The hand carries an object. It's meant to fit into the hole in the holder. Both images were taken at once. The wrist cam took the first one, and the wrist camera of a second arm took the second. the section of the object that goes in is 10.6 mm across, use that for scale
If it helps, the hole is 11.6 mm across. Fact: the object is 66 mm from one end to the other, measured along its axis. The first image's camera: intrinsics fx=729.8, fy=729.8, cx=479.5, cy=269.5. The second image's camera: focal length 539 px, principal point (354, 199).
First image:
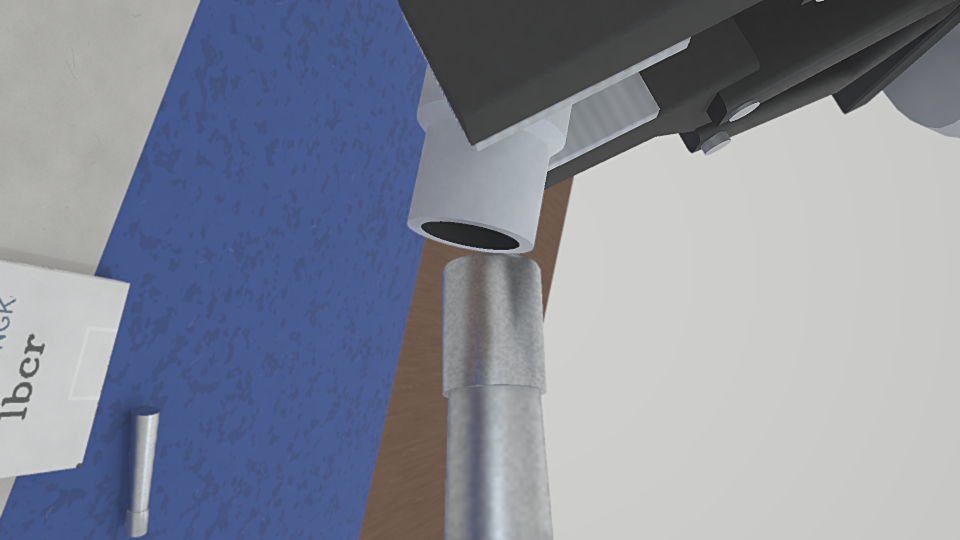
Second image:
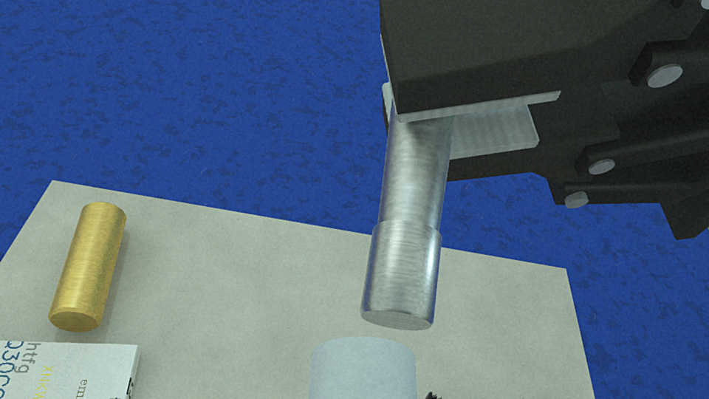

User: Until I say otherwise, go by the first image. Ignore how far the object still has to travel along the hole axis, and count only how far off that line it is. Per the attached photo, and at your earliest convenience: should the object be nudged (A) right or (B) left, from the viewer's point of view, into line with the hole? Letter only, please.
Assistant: B

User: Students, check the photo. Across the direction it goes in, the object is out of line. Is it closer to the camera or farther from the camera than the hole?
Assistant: Closer

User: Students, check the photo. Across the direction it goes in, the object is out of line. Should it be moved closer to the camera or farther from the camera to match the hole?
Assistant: Farther

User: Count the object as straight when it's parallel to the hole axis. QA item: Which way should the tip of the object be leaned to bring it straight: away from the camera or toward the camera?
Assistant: The tip should be leaned 9.3° toward the camera.

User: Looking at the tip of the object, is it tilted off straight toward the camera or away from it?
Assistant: Away

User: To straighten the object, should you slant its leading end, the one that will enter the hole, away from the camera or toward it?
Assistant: toward

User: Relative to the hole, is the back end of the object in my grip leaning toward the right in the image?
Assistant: Yes

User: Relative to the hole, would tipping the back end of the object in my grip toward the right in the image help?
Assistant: No
